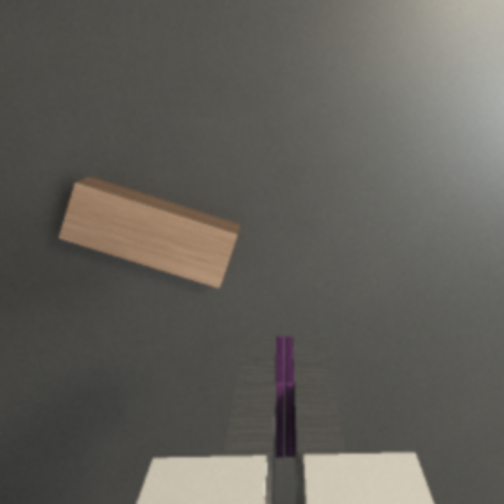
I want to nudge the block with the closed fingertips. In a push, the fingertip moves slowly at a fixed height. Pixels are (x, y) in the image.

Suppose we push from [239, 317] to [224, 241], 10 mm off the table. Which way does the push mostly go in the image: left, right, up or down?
up

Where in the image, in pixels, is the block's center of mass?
[153, 231]

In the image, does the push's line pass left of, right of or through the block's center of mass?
Right of it

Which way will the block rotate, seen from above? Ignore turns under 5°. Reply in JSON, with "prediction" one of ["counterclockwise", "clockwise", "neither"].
{"prediction": "counterclockwise"}
